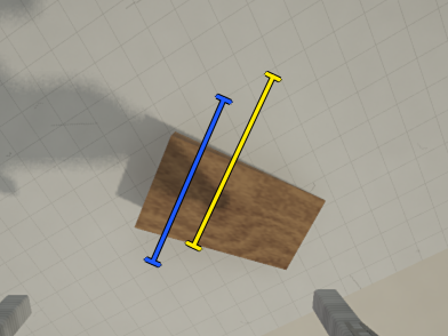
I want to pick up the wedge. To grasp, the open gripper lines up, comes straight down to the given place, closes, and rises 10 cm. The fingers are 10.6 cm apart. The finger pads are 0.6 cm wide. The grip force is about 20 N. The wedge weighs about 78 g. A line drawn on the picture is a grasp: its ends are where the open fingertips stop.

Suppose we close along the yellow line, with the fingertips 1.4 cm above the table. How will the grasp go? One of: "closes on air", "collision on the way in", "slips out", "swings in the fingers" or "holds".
holds
